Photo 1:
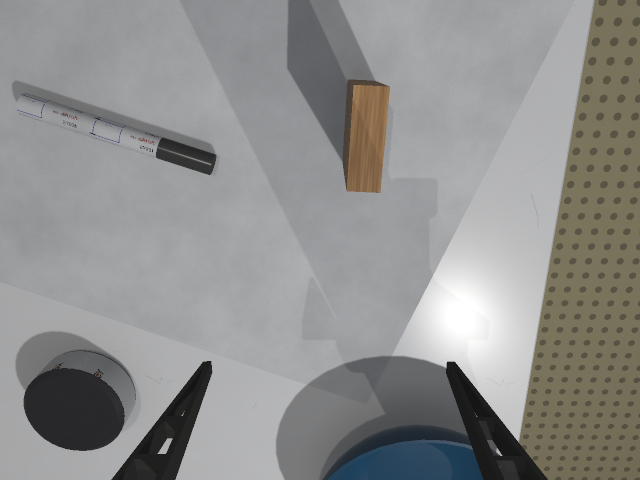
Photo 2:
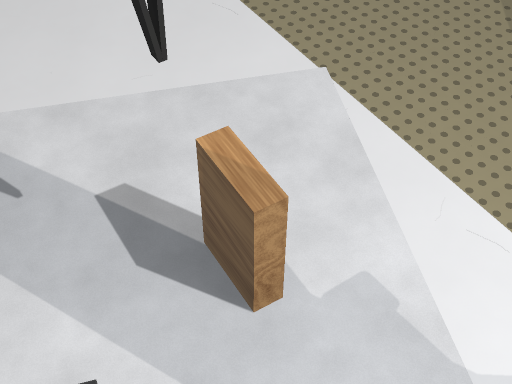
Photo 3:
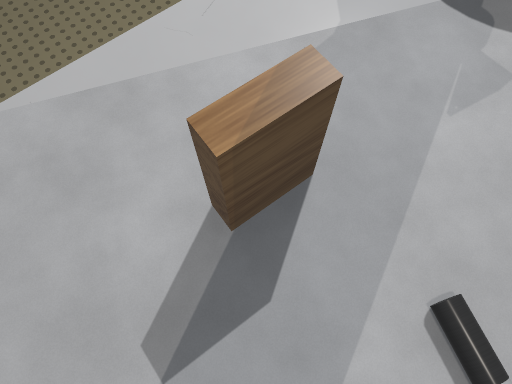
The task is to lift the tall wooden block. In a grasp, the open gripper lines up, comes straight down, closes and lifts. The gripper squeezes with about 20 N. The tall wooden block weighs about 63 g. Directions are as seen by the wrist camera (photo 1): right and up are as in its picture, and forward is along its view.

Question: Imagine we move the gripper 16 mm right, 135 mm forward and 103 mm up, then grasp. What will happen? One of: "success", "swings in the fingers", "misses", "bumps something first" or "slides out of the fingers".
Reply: success

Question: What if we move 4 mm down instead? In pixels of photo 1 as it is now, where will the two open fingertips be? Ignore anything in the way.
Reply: [211, 378] and [446, 379]

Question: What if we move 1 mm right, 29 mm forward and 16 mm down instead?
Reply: [229, 386] and [429, 387]
